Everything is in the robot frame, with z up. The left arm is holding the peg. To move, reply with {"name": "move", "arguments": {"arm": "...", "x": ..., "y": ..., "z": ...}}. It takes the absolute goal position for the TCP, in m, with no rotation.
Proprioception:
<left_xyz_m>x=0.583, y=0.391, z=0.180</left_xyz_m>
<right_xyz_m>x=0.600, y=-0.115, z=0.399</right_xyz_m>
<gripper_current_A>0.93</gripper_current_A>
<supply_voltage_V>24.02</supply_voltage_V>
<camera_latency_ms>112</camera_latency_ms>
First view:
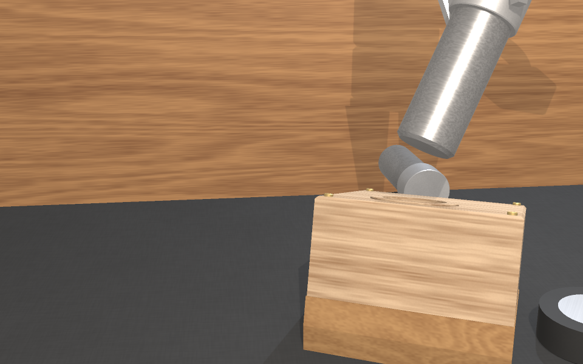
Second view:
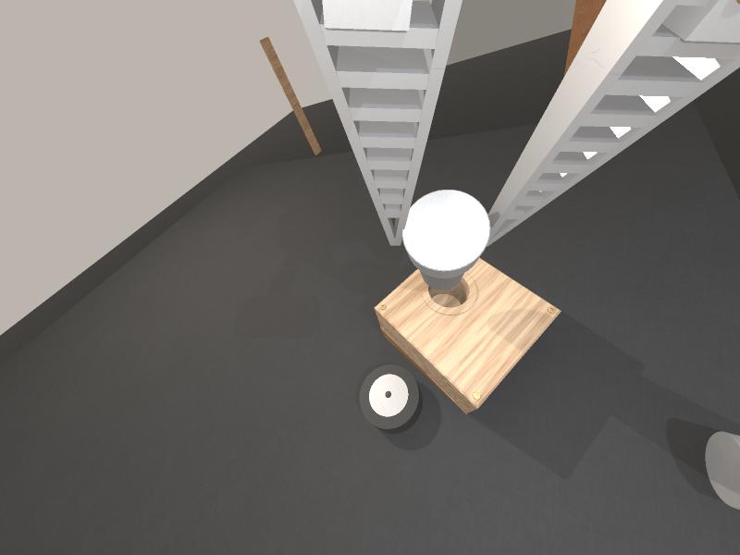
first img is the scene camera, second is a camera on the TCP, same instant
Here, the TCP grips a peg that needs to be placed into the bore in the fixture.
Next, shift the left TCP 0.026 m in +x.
{"name": "move", "arguments": {"arm": "left", "x": 0.609, "y": 0.391, "z": 0.180}}
